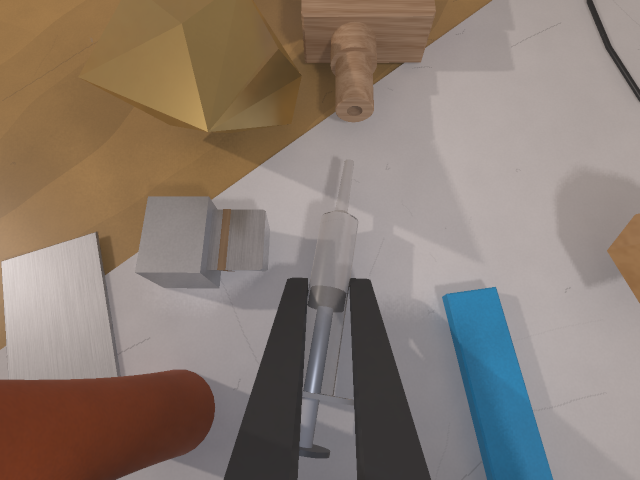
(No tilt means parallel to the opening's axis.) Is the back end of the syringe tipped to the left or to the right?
left
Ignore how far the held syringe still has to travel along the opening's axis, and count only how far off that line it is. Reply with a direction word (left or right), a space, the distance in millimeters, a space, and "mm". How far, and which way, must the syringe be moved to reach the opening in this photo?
right 2 mm
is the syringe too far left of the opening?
yes
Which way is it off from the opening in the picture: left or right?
Left
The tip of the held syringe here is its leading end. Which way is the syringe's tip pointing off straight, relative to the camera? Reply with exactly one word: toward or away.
away
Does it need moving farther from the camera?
No.
